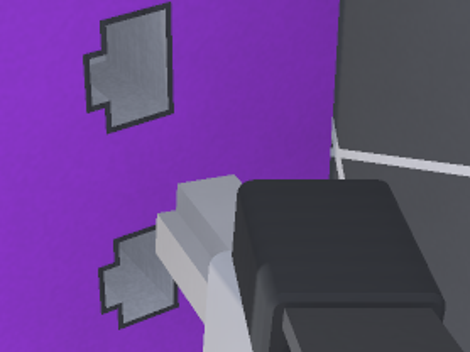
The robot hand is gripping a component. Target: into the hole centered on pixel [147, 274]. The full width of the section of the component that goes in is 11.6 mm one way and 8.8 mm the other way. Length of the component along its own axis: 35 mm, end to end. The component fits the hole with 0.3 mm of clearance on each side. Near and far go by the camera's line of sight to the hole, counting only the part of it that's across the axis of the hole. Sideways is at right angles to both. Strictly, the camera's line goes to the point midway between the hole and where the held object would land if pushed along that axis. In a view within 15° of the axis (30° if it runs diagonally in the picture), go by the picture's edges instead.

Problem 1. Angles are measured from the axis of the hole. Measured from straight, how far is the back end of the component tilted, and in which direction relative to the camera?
6°, toward the camera
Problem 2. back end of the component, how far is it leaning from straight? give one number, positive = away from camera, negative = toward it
-6°
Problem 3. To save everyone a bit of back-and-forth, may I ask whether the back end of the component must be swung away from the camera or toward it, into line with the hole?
Away
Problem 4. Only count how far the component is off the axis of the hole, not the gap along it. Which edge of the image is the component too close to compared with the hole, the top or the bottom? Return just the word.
top
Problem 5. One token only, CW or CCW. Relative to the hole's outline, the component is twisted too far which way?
CW
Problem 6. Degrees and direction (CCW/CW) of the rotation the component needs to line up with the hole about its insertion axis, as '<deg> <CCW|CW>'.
4 CCW
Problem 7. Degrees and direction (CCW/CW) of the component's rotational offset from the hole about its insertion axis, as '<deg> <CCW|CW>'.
4 CW
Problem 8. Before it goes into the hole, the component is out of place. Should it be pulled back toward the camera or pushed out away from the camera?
Pushed out
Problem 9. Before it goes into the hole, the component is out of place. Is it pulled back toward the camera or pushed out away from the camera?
Pulled back
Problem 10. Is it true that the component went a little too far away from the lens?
No
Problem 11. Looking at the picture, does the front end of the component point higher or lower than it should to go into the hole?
higher
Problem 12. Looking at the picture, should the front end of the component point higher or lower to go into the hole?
lower
